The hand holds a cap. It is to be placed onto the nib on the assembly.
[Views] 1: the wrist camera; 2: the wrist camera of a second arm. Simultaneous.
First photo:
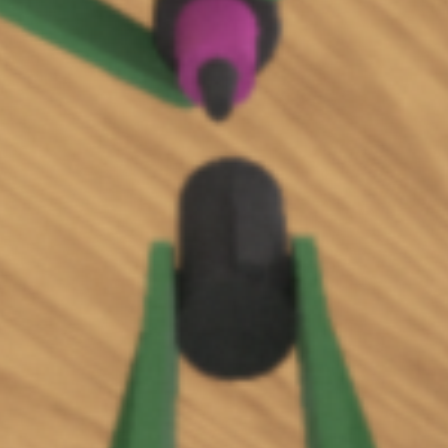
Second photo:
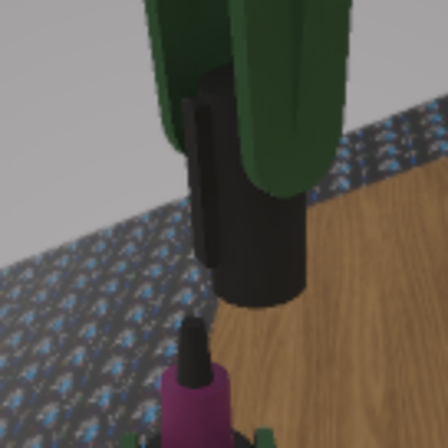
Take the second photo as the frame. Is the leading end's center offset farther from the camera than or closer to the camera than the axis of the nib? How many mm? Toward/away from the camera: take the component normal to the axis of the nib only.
farther, 10.2 mm

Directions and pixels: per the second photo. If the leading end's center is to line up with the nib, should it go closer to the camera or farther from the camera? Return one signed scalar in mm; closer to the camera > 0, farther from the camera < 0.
10.2
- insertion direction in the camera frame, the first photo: [-0.05, -0.57, 0.82]
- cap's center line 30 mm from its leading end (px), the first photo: (235,321)
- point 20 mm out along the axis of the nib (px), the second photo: (187,195)
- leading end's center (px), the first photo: (231,202)

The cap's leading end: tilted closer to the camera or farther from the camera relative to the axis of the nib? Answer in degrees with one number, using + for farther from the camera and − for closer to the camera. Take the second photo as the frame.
2

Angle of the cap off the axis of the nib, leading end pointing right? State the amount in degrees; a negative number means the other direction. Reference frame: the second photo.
2
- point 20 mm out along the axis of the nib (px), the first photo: (220,186)
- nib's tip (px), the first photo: (218,110)
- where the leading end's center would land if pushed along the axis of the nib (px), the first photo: (230,201)

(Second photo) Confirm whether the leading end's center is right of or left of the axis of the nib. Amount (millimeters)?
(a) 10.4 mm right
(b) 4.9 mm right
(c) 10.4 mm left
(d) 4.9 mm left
a
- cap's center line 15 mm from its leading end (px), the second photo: (256,197)
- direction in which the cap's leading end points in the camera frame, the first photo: [-0.05, -0.52, 0.85]
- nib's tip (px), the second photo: (192,321)
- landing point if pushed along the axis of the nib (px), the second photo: (259,287)
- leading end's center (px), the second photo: (259,284)
